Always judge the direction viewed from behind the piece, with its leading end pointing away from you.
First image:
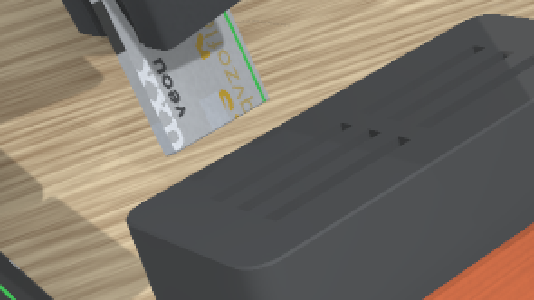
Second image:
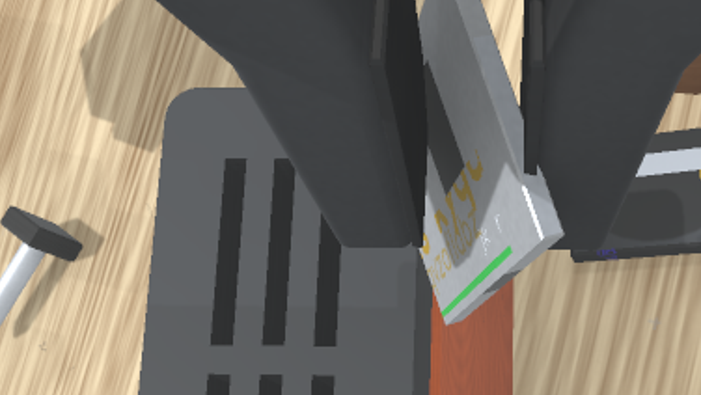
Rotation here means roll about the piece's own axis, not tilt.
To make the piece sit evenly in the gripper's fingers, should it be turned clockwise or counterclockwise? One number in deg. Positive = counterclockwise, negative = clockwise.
-21

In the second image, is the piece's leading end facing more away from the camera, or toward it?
away
